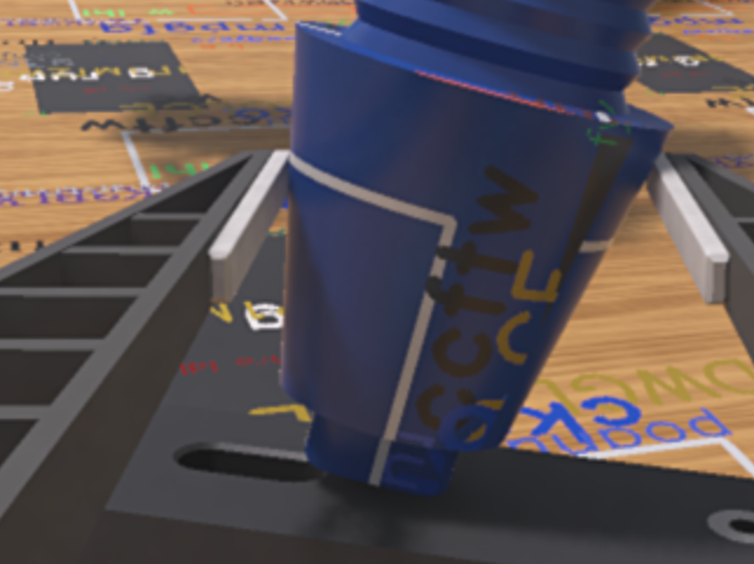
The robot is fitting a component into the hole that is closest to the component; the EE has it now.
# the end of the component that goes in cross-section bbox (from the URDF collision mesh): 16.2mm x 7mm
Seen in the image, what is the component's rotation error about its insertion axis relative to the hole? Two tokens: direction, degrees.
anticlockwise 8

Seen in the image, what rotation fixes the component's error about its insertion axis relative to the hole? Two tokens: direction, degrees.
clockwise 8

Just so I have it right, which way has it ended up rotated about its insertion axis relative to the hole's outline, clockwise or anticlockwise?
Anticlockwise

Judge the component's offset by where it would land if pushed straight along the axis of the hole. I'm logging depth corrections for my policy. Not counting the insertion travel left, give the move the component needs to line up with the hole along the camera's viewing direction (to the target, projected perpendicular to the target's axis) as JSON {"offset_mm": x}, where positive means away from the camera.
{"offset_mm": 5.3}

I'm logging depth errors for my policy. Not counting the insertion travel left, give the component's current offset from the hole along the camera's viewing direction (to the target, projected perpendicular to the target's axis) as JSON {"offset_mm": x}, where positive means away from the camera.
{"offset_mm": -5.3}

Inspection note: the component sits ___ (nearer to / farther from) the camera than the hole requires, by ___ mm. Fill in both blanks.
Nearer to, 5.3 mm

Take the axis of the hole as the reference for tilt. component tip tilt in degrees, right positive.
-11

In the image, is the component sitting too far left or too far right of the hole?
Right

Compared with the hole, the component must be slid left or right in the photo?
Left

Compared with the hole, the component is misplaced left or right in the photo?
Right
